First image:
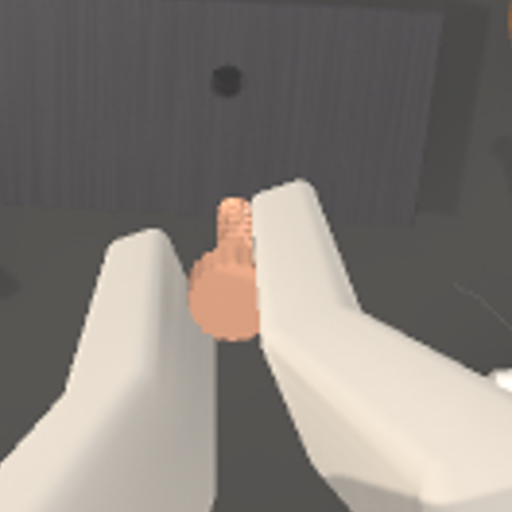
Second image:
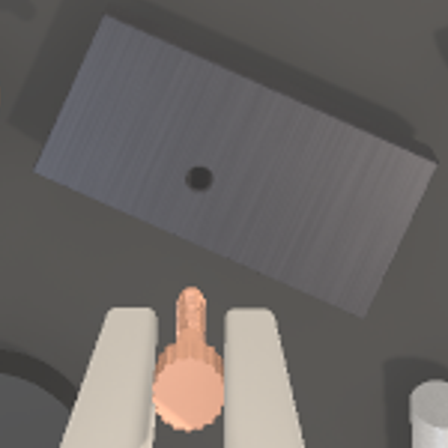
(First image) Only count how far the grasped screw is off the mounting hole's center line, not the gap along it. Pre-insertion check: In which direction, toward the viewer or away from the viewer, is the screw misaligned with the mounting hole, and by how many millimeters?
Away from the viewer, 1.8 mm
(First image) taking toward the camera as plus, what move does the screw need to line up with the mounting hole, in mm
+1.8 mm
